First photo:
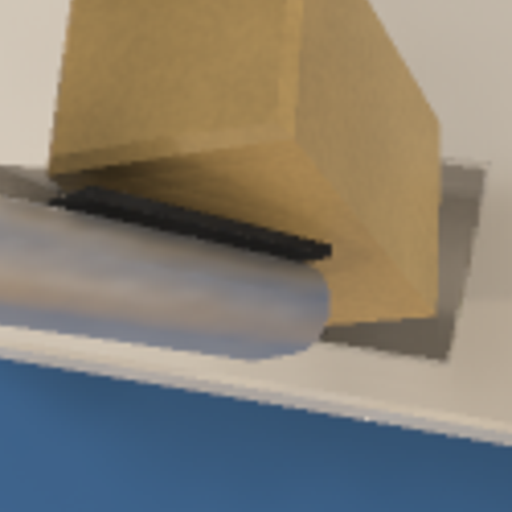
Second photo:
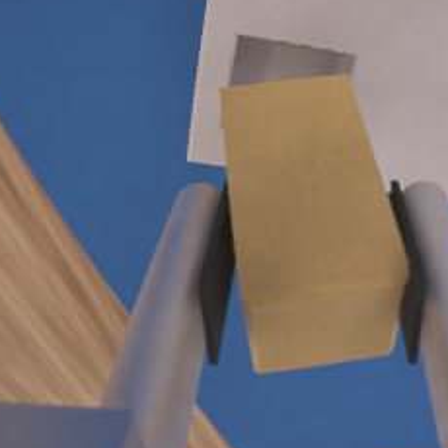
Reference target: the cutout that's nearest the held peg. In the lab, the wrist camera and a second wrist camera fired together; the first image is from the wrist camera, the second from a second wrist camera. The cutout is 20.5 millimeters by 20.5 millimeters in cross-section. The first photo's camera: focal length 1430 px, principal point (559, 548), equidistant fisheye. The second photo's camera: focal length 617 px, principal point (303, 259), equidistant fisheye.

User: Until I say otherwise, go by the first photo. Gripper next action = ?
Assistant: Swing the held peg's back end 9° down in the image, pivoting on its leading end. Roll it 13° clockwise, as seen from its back end. Then slide it straight in.
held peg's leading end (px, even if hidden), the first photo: (343, 231)
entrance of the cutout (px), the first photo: (373, 250)
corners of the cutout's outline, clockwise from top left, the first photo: (305, 147), (484, 167), (445, 360), (266, 332)
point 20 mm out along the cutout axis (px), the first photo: (299, 203)
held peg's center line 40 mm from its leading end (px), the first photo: (174, 33)
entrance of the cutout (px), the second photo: (286, 93)
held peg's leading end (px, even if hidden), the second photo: (285, 123)
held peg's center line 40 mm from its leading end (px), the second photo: (326, 331)
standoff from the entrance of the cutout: 9 mm
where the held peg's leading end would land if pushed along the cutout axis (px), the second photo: (286, 93)
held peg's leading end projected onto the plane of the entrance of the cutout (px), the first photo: (372, 250)
